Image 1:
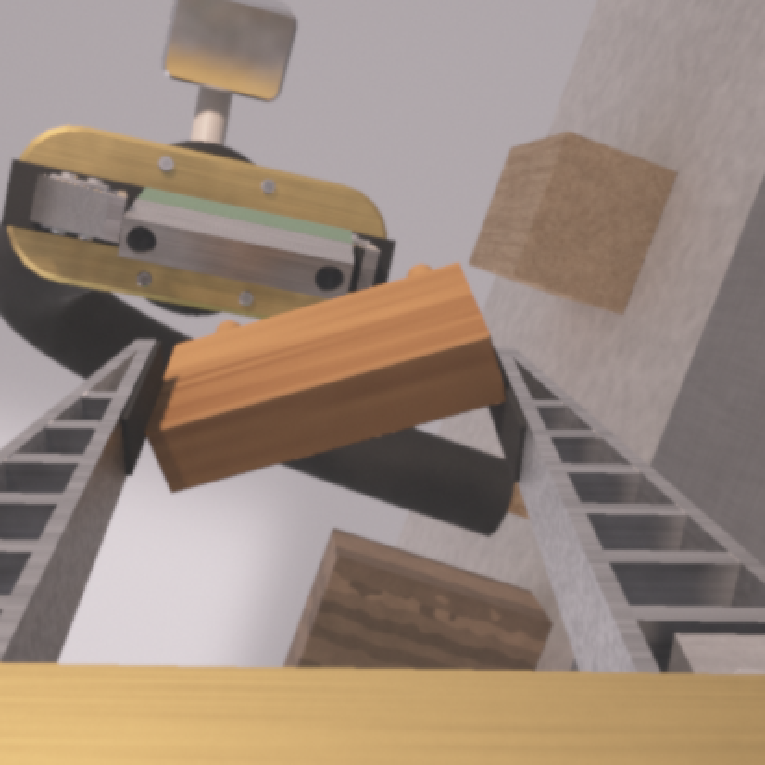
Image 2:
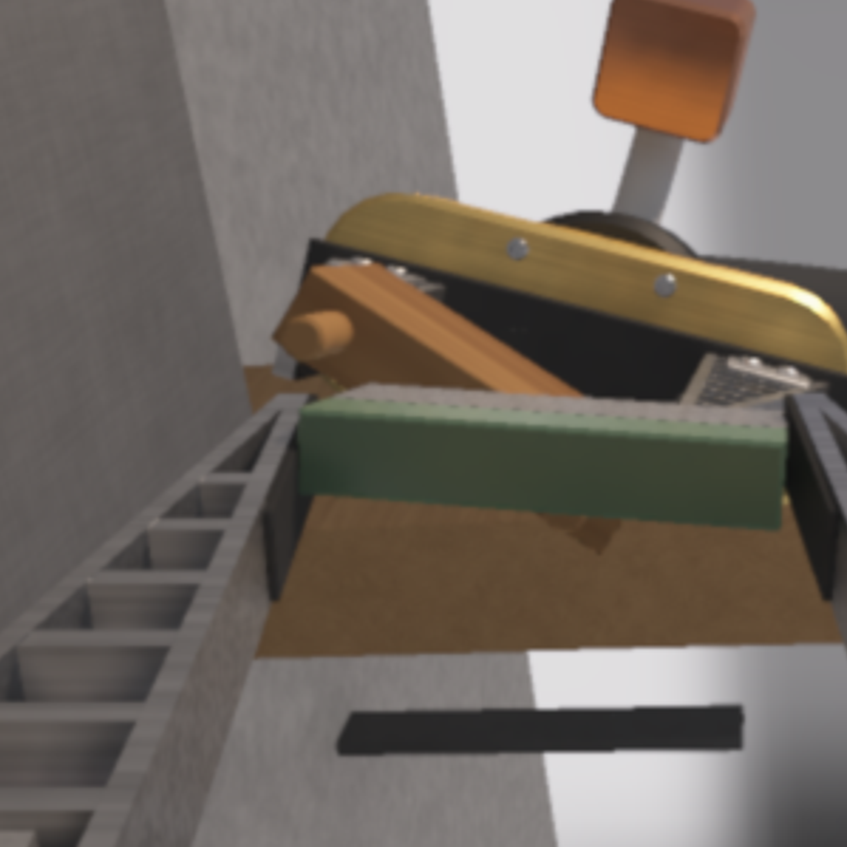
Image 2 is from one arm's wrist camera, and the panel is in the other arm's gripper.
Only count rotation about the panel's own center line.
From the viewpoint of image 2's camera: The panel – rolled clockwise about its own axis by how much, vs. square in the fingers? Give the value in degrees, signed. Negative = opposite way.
+18

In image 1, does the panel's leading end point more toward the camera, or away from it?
away

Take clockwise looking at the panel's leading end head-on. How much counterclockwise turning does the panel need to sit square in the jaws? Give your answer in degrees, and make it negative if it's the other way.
+18

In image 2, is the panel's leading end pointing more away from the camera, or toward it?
toward

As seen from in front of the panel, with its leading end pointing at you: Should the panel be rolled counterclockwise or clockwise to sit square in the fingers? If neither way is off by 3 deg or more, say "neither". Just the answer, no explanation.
counterclockwise
